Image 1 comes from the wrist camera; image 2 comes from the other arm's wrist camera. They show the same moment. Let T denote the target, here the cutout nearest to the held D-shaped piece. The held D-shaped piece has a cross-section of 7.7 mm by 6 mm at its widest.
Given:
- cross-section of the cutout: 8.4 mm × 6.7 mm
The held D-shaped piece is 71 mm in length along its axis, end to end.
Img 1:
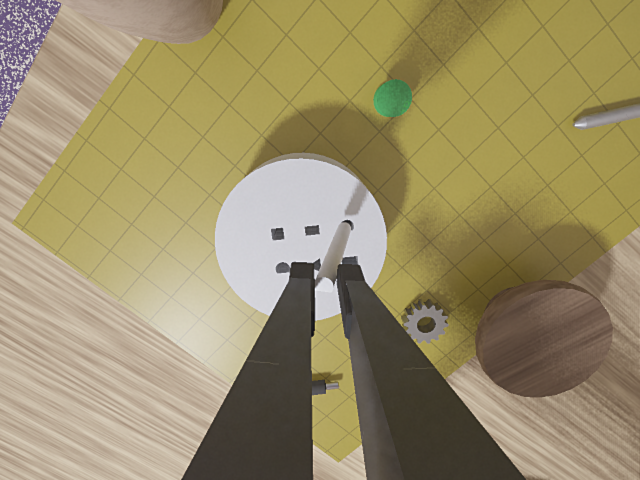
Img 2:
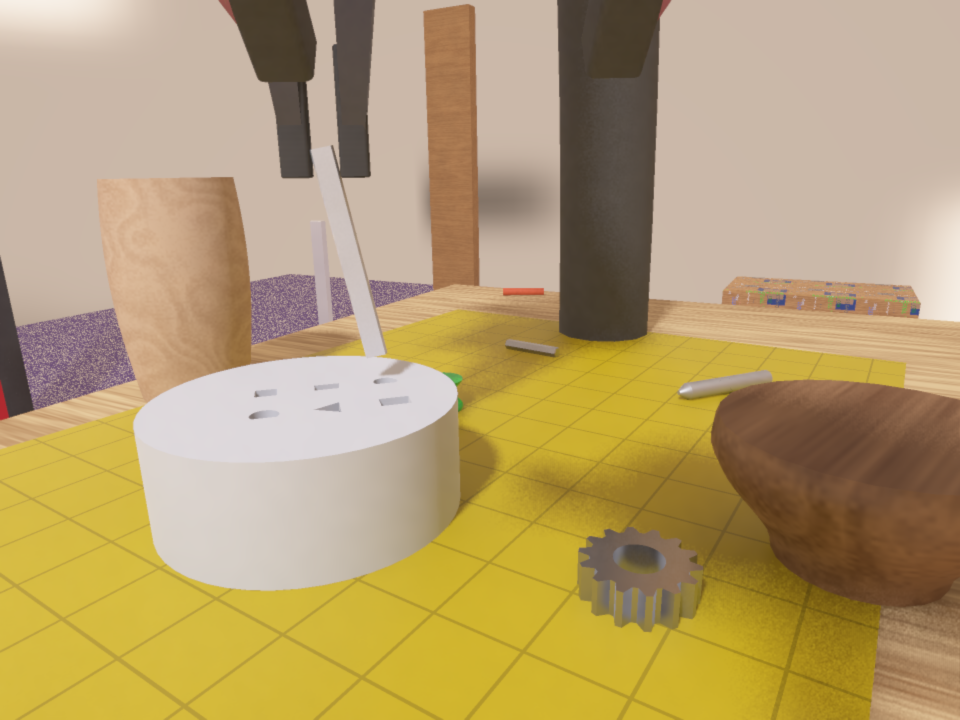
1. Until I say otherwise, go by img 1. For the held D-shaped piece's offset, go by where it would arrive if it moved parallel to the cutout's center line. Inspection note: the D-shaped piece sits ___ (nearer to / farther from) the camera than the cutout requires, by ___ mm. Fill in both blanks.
Nearer to, 2.1 mm

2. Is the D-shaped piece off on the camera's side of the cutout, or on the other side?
the camera's side

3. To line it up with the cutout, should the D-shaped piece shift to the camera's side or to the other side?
the other side

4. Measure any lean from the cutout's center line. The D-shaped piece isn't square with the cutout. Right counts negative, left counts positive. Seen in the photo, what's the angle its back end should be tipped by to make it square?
-11°

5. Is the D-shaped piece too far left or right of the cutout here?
left

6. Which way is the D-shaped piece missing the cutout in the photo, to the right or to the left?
It's missing it to the left.

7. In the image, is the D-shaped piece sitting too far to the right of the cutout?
No

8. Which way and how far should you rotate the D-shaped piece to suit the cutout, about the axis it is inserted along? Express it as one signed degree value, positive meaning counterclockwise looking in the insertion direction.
+9°
